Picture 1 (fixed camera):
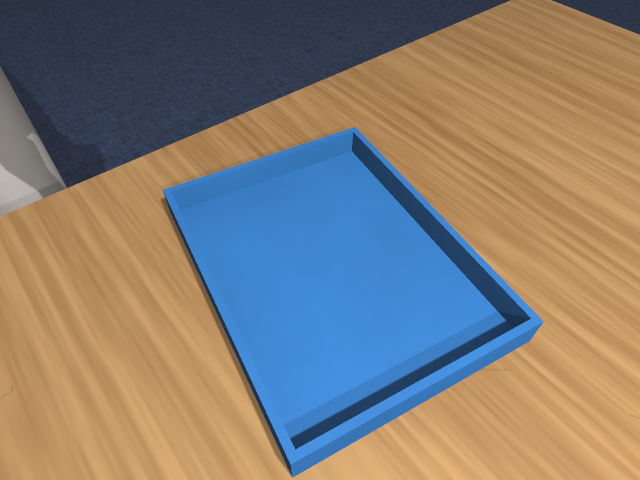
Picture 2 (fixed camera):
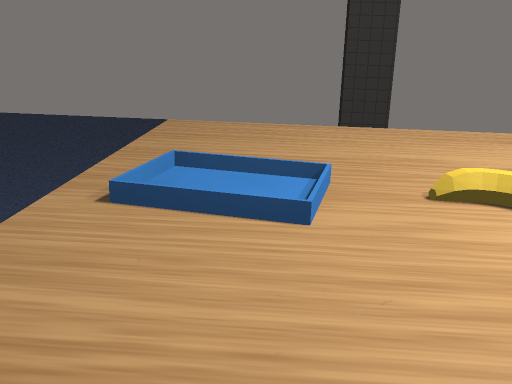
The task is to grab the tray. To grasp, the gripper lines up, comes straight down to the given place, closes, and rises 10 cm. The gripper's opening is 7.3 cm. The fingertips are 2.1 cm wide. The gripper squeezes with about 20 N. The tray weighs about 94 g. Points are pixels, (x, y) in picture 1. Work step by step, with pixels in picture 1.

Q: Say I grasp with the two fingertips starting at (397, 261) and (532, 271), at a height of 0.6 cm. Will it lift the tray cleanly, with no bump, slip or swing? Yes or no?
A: Way in: clear.
The fingers overlap it by 1.3 cm from their tips.
Width at the pads: 1.8 cm
Once gripped, the pads press on it head-on.
Weight: about 94 g
Center of mass: (331, 264), 7.4 cm horizontally from the middle of where it's gripped
The pads can hold that.
Answer: Yes
